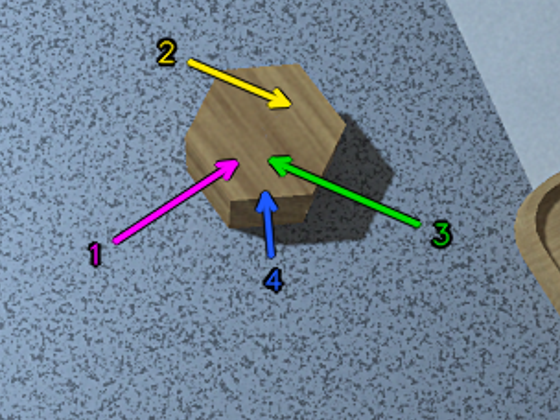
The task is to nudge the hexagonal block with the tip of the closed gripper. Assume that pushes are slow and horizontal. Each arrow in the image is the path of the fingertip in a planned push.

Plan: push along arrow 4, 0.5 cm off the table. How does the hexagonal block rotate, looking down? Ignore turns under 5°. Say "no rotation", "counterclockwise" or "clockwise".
no rotation
